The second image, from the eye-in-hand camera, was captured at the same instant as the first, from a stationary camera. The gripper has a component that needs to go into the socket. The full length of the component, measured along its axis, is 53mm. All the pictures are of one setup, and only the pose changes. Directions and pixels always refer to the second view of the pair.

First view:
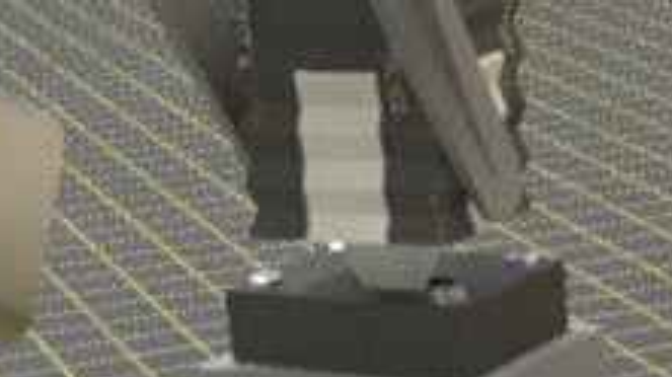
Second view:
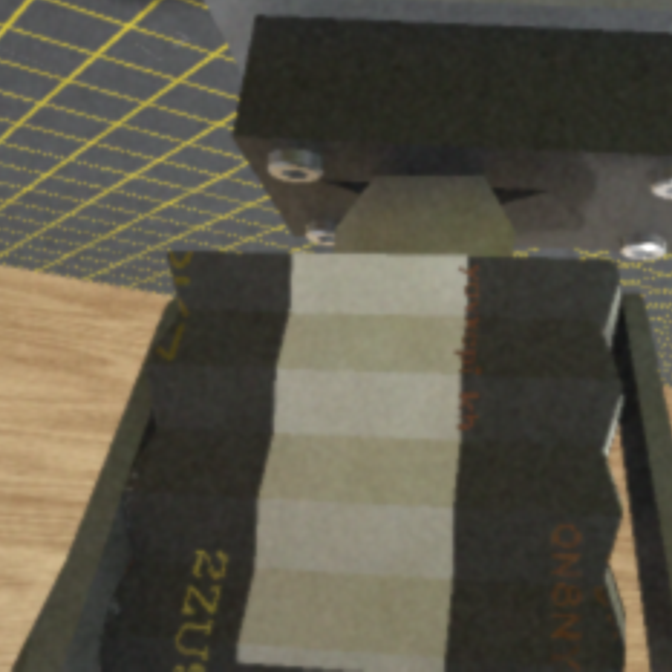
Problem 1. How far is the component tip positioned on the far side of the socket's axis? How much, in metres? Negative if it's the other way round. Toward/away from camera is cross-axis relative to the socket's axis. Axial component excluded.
-0.0059

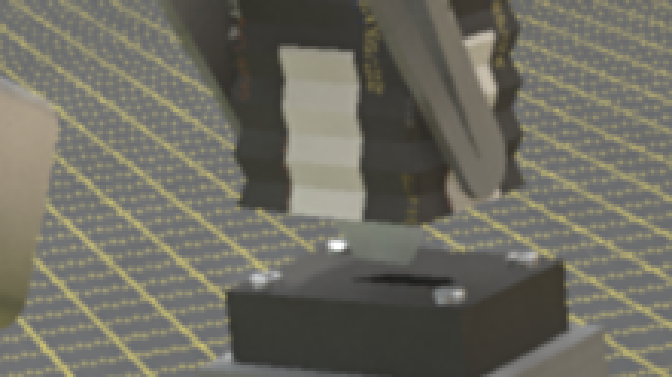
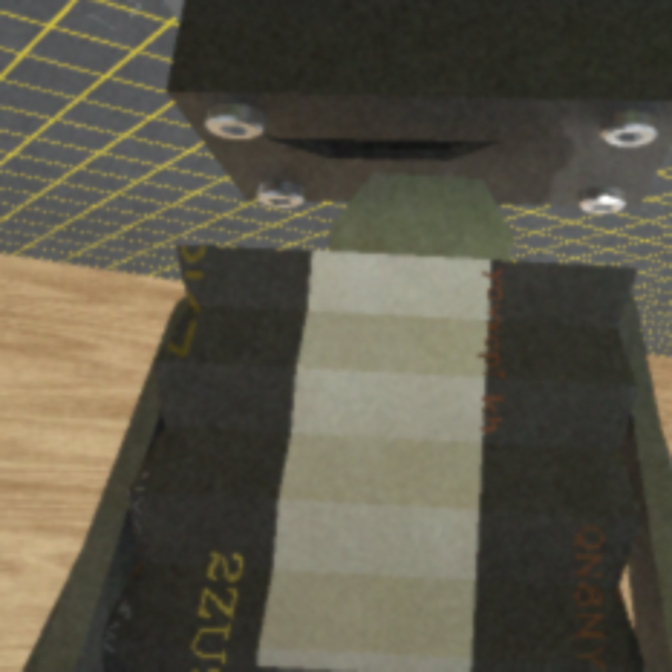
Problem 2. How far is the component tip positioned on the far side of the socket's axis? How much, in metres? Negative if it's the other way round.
-0.0015

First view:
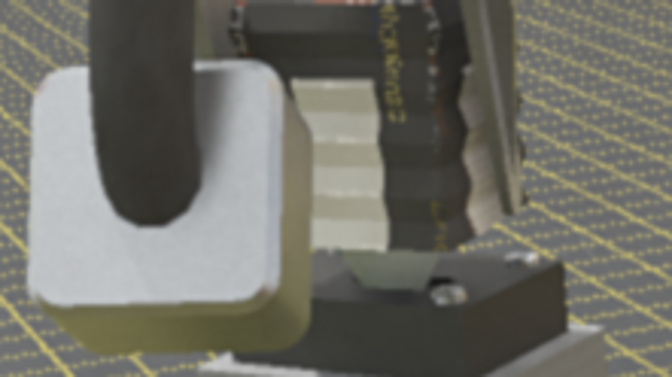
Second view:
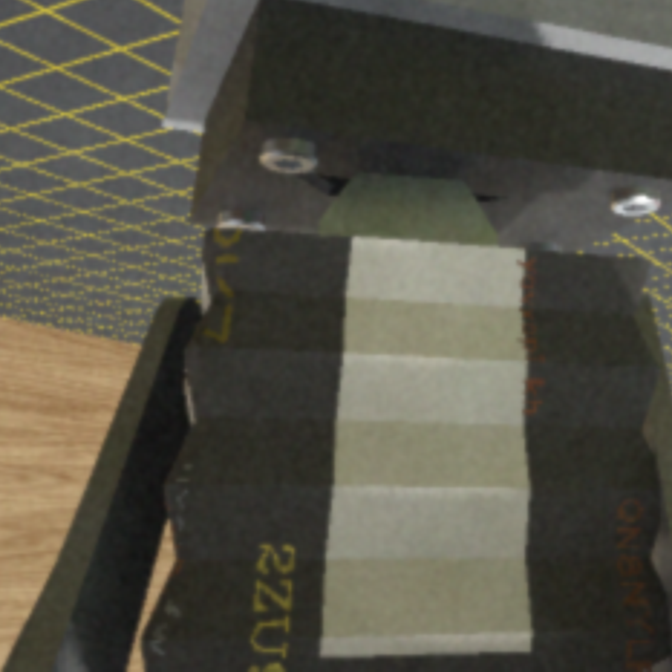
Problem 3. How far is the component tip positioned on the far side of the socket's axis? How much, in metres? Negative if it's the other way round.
-0.0055
